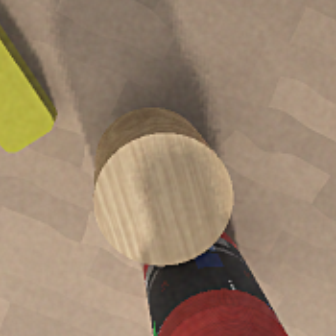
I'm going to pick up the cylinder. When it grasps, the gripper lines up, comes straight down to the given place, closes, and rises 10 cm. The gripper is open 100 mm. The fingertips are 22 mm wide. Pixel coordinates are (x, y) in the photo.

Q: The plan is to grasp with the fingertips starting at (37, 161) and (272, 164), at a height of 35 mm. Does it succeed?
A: Yes.
